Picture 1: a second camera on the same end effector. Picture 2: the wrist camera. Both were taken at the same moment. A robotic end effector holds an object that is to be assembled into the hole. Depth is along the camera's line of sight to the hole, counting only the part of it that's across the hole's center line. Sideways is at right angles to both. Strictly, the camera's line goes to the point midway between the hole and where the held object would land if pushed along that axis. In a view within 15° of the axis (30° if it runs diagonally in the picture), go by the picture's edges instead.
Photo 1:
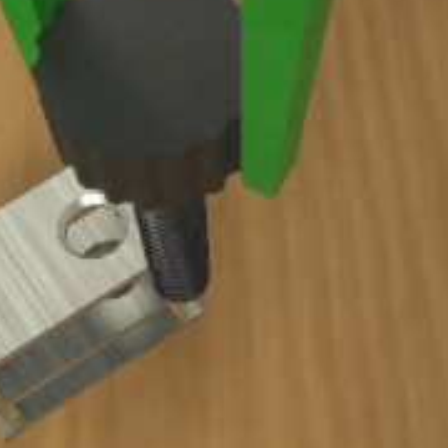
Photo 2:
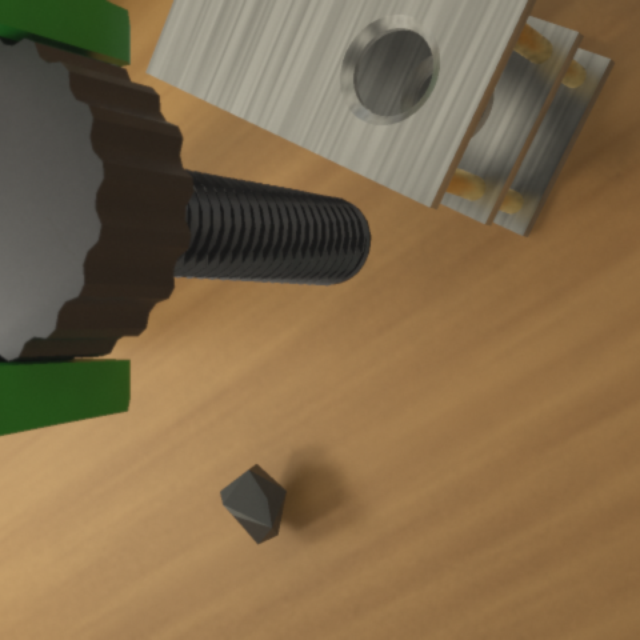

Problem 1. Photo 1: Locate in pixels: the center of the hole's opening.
(93, 226)
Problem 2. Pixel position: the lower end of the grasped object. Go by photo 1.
(180, 276)
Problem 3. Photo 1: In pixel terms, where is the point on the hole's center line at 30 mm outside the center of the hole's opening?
(68, 162)
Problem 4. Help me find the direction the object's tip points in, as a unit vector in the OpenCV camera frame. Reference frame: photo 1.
[0.02, 0.28, 0.96]
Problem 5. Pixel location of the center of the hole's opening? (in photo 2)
(388, 70)
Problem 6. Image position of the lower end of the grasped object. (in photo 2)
(333, 241)
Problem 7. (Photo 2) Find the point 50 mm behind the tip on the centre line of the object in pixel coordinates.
(155, 220)
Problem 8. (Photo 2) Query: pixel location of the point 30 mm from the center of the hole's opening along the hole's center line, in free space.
(302, 26)
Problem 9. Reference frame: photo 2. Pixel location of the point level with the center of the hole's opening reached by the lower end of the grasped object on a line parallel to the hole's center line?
(357, 246)
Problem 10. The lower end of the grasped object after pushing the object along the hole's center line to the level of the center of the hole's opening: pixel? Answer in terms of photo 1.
(183, 292)
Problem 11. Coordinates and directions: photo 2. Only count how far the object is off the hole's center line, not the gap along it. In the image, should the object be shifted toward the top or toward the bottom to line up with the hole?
Toward the top
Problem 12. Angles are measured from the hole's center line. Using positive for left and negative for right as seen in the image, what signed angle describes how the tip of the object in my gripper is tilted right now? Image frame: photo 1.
2°
